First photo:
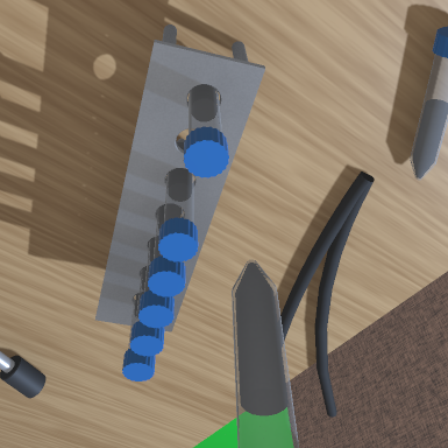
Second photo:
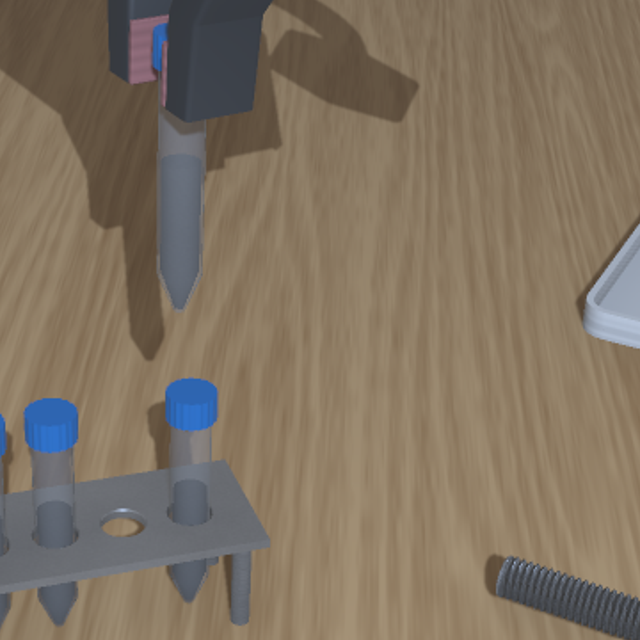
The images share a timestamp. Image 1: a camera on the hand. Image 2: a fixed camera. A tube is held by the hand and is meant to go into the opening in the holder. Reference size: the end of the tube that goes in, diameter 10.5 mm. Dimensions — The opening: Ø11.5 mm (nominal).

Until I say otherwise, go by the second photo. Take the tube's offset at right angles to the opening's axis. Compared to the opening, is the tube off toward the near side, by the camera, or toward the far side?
Toward the near side, 9.5 mm.
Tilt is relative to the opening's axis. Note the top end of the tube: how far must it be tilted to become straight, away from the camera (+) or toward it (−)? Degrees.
-3°
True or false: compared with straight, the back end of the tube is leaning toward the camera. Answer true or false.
false
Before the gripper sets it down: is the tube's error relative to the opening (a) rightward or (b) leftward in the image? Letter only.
a
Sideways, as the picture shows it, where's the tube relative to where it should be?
Too far right
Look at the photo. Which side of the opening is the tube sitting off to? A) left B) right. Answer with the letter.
B
